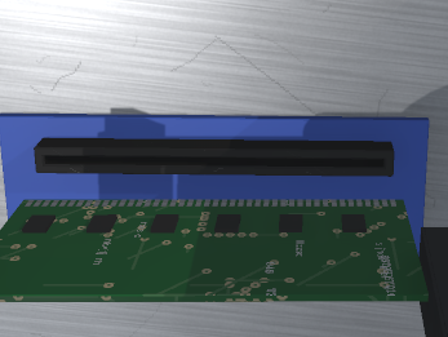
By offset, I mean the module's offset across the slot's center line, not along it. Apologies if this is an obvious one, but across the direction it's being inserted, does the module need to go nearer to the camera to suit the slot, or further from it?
further
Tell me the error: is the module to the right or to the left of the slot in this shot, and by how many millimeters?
To the right, 2.5 millimeters
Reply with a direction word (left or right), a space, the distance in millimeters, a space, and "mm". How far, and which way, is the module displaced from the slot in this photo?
right 2.5 mm
